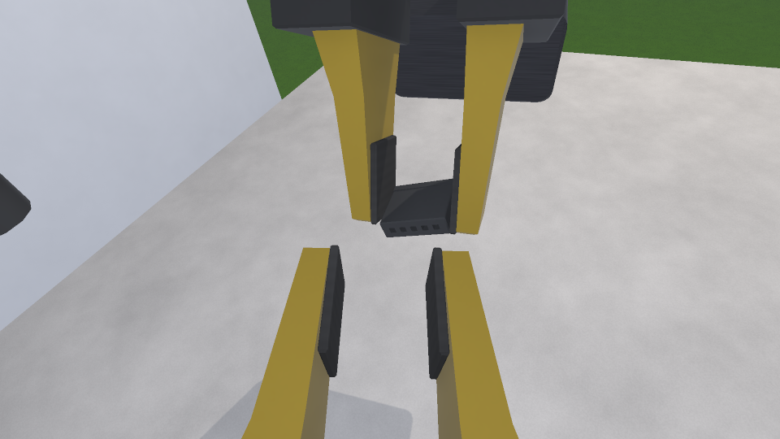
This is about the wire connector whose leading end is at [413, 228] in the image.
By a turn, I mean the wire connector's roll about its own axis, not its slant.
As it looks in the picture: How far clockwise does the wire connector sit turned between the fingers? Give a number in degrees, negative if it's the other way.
-15
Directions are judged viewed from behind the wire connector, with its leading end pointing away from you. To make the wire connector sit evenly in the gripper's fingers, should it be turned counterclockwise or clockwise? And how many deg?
15 degrees counterclockwise
